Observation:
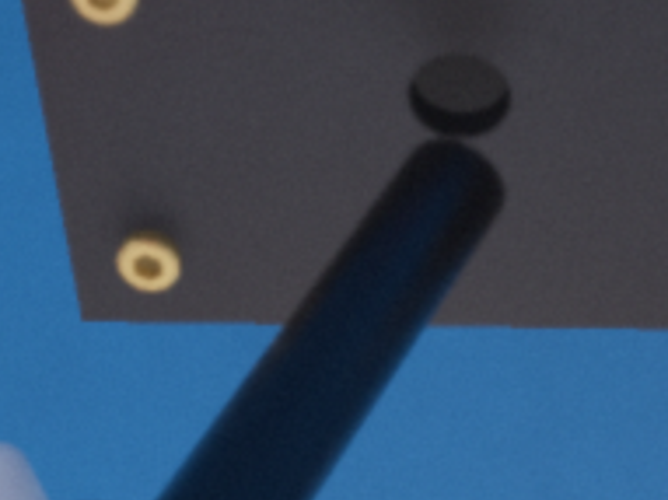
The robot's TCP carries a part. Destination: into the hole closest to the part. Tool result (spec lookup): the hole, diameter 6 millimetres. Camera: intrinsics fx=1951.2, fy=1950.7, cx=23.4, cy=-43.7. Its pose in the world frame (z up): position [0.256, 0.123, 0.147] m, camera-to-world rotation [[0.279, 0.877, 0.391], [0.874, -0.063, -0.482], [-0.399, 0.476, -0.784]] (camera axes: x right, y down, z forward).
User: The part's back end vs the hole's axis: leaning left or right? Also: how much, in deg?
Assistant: Left, 20°
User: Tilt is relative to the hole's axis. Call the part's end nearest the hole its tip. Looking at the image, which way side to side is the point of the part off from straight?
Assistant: Right
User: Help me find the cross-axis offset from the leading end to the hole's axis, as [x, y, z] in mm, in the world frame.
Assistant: [-0.1, 0.0, 0.0]
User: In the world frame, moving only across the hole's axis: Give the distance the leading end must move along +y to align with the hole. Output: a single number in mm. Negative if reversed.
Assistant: 0.0
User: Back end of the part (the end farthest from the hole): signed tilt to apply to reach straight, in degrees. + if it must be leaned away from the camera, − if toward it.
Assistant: -2°
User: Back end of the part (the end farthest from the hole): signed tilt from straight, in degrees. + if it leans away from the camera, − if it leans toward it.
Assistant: 2°
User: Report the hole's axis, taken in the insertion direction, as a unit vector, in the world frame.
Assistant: [-0.02, -0.19, -0.98]
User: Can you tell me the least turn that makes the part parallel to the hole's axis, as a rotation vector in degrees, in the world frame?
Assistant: [-20, 2, 0]
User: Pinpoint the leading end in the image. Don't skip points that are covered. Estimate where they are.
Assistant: (454, 183)
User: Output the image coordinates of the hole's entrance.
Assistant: (459, 96)
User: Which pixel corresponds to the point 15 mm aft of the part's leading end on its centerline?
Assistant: (342, 346)
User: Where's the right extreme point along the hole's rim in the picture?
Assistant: (511, 100)
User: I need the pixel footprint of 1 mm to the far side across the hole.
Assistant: 14.2
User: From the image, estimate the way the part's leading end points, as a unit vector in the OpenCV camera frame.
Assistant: [0.53, -0.46, 0.71]
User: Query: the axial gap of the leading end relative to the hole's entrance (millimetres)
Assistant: 8.8 mm
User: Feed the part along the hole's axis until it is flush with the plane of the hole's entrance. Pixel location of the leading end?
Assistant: (460, 97)
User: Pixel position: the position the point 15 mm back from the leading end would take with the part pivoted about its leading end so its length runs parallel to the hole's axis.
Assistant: (444, 358)
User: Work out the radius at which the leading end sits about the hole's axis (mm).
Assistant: 0.1 mm
